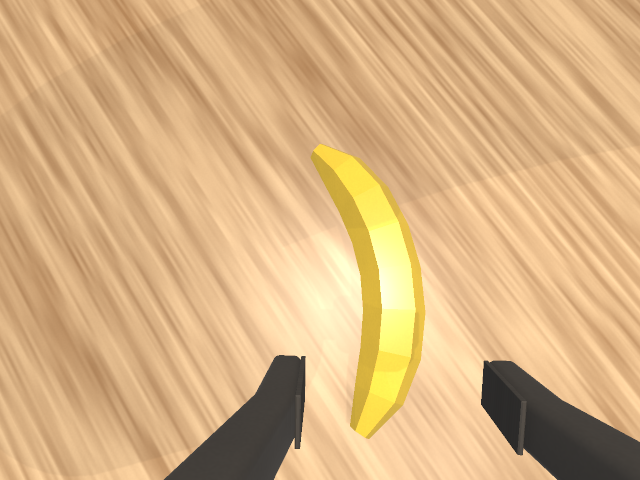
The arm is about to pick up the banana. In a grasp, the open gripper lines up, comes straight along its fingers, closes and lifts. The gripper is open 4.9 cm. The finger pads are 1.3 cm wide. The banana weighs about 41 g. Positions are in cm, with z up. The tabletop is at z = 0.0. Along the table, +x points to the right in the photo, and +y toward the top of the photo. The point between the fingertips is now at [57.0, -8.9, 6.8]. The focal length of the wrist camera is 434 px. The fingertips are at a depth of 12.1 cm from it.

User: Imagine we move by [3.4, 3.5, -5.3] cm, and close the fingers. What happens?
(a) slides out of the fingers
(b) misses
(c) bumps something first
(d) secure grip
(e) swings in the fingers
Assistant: c

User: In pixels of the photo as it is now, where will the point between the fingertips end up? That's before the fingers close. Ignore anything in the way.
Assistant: [451, 281]

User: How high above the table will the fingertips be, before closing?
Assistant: 1.4 cm

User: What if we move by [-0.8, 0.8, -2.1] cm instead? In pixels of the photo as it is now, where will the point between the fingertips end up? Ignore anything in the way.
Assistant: [358, 348]

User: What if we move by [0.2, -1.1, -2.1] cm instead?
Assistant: [390, 412]

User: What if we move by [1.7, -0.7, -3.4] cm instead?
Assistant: [427, 392]
